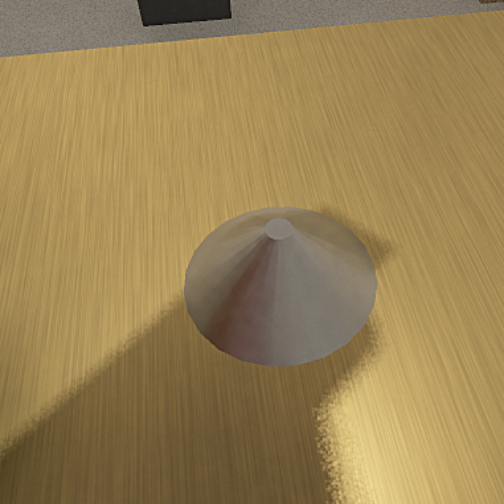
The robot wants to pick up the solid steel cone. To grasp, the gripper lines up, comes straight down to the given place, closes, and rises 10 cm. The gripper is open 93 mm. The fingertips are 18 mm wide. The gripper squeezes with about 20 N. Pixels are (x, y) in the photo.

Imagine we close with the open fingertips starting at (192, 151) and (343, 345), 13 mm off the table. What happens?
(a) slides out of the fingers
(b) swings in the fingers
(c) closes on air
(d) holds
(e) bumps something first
a
